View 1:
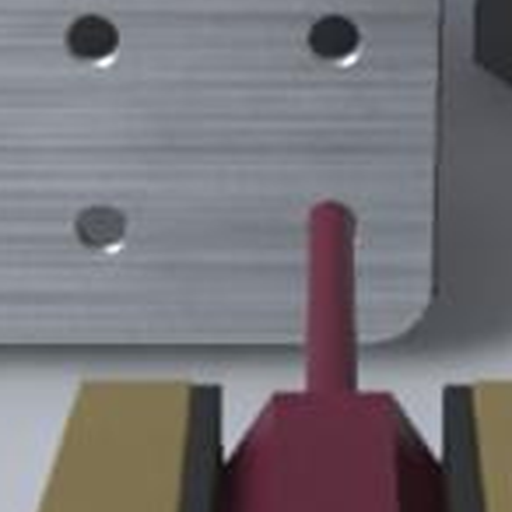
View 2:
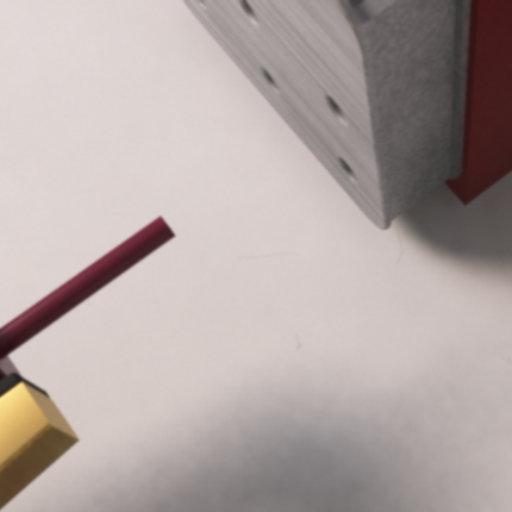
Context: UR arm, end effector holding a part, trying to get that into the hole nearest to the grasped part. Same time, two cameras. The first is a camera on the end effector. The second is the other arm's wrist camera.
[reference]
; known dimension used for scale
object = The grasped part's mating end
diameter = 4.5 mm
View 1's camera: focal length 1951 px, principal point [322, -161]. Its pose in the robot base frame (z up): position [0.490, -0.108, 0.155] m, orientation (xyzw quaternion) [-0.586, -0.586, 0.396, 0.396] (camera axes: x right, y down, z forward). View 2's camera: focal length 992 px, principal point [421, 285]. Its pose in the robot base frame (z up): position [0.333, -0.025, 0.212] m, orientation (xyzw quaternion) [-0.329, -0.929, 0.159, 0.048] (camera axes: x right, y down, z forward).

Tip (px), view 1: [330, 220]
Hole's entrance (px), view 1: [334, 40]
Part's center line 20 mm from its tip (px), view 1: [331, 347]
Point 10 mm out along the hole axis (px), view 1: [335, 83]
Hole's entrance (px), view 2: [336, 110]
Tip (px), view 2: [168, 225]
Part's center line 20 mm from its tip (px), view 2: [72, 293]
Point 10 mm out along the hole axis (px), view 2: [292, 141]
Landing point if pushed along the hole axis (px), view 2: [334, 108]
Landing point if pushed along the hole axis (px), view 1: [329, 41]
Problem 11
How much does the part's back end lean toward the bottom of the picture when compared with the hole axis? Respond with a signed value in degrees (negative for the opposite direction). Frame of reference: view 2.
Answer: 0
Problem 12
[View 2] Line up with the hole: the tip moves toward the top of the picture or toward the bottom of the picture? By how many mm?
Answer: Down, 1 mm
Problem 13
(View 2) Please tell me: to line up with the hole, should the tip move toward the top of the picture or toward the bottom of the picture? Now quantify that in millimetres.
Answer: Down, 1 mm
